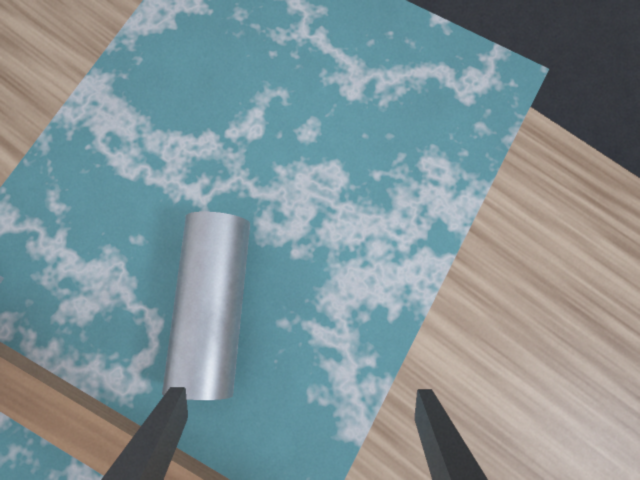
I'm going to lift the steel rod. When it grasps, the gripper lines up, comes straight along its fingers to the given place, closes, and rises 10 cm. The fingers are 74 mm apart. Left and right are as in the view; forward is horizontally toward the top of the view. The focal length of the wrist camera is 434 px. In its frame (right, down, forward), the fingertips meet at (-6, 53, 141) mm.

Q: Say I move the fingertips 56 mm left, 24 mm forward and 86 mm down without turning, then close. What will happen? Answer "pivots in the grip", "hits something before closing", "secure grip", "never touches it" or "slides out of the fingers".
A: slides out of the fingers
